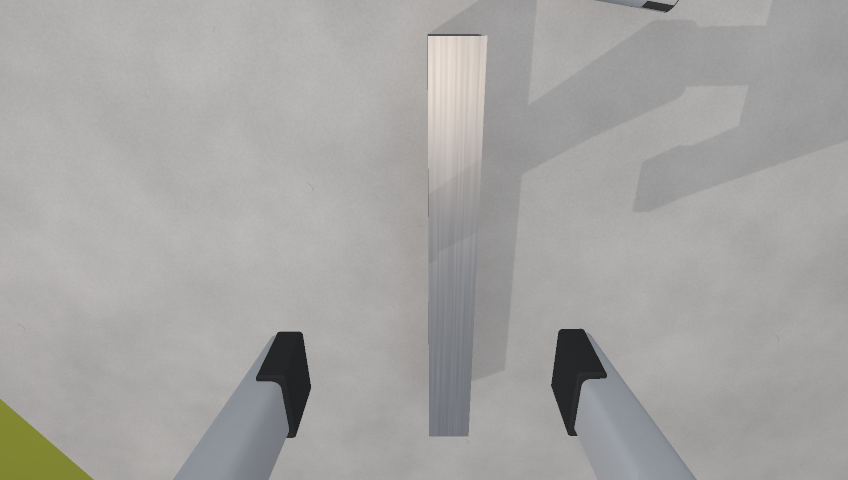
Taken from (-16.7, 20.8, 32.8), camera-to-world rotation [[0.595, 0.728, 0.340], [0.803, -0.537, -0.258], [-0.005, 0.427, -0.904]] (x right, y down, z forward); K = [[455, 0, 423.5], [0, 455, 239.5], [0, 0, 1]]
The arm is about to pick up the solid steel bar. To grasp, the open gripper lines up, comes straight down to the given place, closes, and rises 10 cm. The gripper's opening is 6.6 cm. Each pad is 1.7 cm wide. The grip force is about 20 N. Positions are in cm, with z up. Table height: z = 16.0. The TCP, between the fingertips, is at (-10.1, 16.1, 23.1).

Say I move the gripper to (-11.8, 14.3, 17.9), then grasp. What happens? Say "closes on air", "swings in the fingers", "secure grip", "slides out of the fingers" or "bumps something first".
bumps something first

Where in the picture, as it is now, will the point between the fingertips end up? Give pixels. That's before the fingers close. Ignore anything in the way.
(362, 259)

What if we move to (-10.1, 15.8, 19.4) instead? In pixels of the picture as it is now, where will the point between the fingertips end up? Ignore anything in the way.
(421, 292)

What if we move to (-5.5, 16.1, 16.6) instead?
(492, 327)
